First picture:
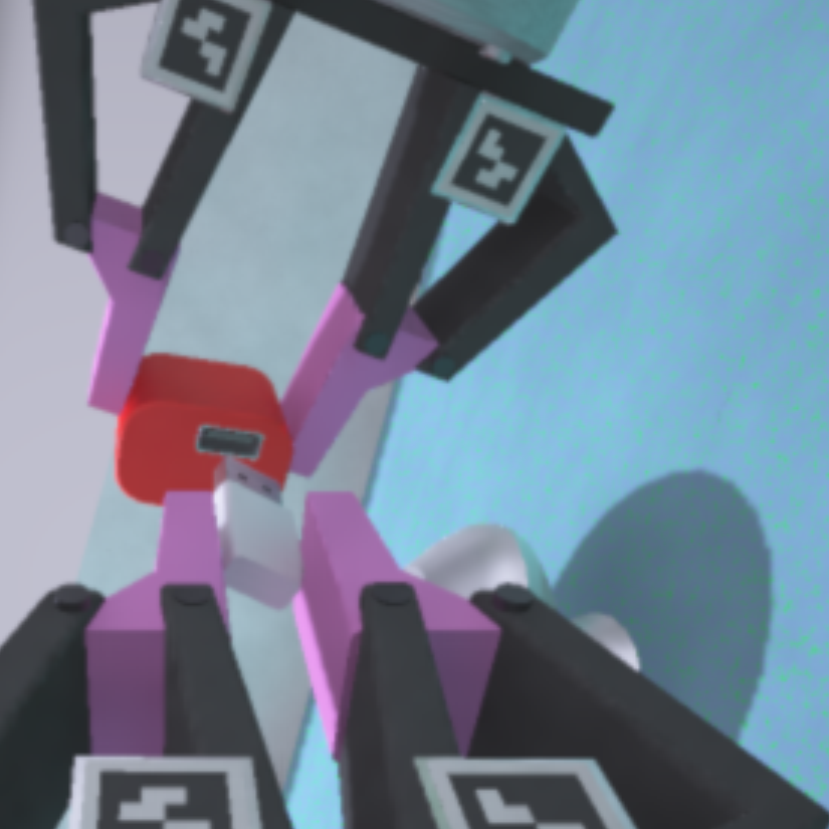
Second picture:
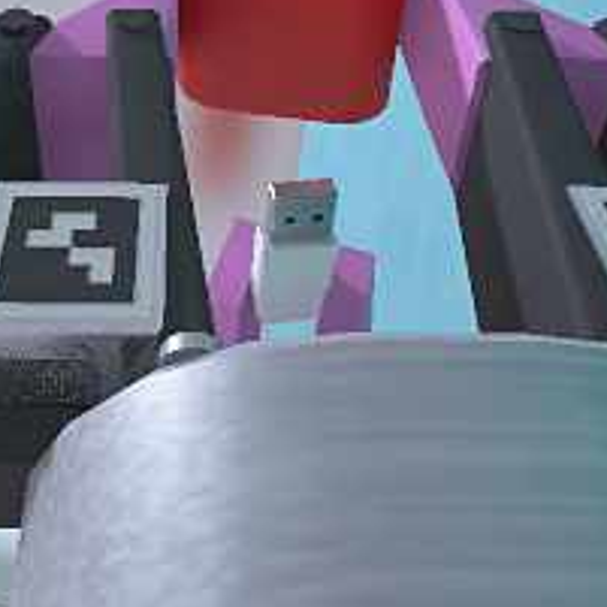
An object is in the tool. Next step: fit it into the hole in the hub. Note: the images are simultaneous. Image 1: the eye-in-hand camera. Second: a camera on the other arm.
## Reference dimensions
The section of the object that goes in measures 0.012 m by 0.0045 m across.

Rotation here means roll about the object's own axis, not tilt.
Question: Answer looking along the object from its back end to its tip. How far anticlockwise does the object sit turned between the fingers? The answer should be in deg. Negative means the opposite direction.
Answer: -29
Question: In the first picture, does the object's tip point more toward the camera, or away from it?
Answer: Away
